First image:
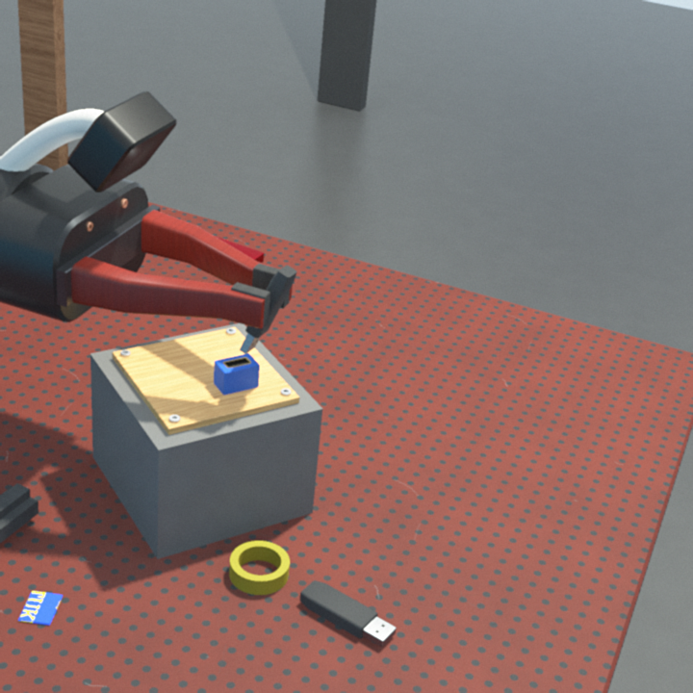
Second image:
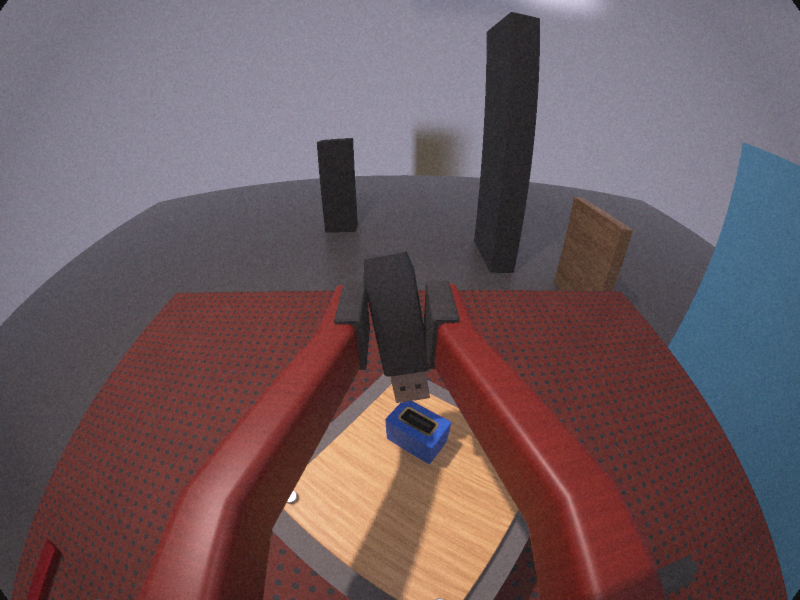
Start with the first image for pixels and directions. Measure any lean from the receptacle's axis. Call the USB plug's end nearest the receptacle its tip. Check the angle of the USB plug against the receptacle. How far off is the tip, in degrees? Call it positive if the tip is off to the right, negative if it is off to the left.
-21°
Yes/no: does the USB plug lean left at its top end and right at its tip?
no
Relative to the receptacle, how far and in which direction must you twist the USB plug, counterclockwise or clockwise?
Twist it 37° clockwise.
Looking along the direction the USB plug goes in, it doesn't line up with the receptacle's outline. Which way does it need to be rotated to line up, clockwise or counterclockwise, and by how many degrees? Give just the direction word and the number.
clockwise 37
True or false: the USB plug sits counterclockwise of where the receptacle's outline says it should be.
True.
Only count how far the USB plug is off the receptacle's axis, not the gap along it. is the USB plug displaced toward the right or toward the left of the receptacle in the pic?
toward the right
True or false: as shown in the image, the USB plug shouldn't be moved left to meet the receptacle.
False
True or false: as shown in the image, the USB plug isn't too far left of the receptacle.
True
